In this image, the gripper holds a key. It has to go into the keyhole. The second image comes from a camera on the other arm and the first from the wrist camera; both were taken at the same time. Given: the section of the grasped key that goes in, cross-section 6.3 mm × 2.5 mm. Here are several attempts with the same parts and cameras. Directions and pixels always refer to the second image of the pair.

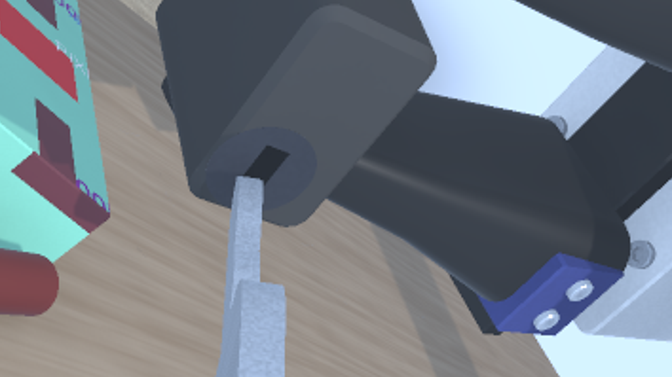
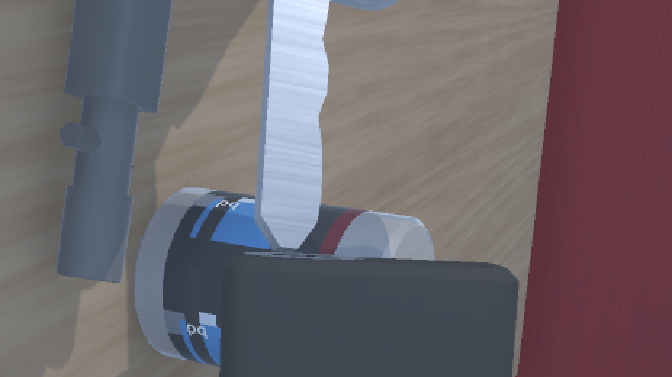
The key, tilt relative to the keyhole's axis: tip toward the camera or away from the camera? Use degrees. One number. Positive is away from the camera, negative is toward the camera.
-13
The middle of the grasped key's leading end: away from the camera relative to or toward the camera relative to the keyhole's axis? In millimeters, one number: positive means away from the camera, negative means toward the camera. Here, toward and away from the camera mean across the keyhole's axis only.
0.9
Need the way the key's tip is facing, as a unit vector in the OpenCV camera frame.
[-0.05, 1.00, -0.08]

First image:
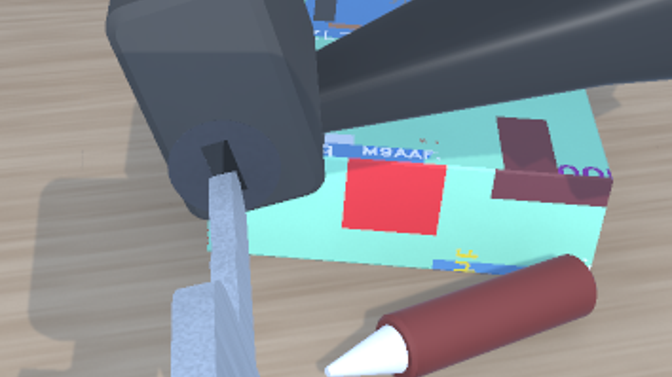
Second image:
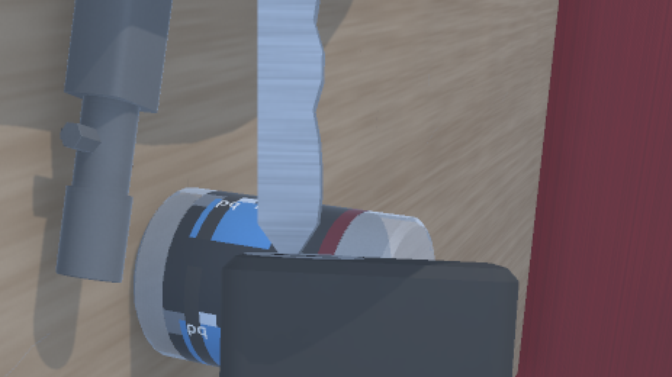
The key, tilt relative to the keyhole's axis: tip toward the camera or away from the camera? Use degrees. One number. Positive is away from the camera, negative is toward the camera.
2
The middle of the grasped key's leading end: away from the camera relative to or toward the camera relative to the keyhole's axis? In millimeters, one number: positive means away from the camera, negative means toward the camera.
0.3
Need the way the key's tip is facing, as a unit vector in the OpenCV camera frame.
[-0.02, 0.98, 0.20]
